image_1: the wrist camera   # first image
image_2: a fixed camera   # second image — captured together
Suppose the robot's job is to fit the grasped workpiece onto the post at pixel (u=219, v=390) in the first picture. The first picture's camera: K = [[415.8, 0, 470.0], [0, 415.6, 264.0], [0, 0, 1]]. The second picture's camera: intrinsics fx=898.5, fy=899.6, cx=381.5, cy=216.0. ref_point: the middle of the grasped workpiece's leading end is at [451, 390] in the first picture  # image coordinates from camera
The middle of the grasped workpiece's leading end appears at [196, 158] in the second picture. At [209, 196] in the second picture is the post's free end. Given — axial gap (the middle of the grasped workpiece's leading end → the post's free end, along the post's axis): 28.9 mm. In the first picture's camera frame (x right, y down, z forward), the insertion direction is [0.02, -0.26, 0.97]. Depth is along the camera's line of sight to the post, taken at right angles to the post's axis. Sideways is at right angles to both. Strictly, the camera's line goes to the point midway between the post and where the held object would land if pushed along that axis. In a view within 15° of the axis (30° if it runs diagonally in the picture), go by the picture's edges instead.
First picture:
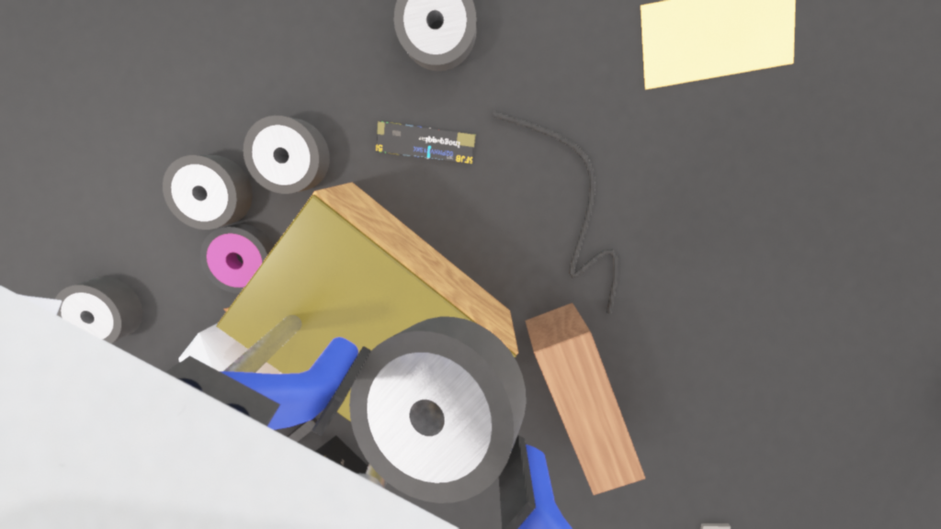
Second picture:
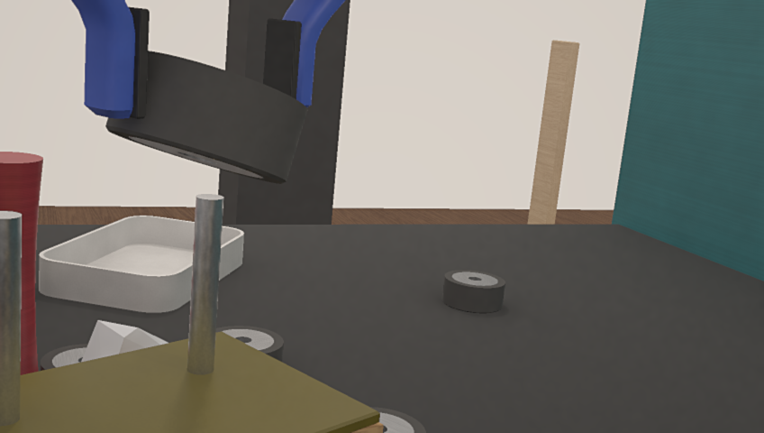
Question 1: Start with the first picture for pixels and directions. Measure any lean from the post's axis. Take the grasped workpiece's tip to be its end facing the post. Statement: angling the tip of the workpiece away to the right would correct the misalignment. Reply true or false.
false
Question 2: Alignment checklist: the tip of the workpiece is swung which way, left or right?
right
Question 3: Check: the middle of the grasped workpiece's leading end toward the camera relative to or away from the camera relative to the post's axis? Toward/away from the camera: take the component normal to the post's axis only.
toward
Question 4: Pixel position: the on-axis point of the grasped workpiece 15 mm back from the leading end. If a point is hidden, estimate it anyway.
[432, 411]
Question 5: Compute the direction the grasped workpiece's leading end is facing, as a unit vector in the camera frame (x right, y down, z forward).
[0.28, -0.08, 0.96]
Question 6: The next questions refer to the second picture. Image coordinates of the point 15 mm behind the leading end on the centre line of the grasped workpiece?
[214, 99]
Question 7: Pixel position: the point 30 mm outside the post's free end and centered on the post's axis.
[214, 110]
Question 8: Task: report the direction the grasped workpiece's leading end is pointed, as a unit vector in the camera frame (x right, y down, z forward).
[-0.28, 0.96, -0.05]
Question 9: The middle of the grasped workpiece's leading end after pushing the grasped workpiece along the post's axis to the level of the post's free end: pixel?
[190, 272]
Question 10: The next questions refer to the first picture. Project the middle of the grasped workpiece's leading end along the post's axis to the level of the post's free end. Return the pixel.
[456, 346]
